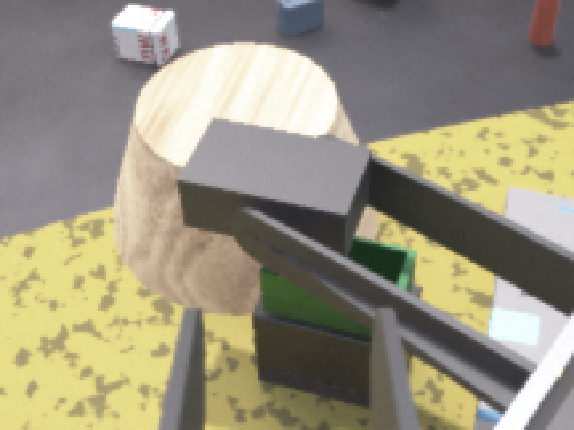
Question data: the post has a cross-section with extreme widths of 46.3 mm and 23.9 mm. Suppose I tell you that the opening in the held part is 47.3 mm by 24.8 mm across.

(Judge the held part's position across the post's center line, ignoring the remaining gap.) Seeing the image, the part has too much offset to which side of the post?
The left
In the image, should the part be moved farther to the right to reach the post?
Yes
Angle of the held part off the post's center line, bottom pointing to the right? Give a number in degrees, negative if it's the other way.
0
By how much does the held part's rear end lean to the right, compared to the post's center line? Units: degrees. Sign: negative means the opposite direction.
0
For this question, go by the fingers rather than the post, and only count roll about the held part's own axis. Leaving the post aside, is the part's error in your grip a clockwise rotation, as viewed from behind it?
No
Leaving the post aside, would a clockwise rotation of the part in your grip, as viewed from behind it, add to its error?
No
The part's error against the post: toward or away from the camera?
Away
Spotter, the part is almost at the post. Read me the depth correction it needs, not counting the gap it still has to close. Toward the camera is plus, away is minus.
+6.3 mm
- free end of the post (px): (339, 260)
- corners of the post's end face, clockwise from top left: (283, 219), (417, 250), (399, 305), (259, 271)
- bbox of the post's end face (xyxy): [259, 219, 417, 305]
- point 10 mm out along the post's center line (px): (339, 240)
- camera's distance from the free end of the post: 28.8 cm
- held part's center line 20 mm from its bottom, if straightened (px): (275, 164)
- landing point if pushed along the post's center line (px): (280, 247)
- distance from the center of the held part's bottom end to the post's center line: 20.1 mm
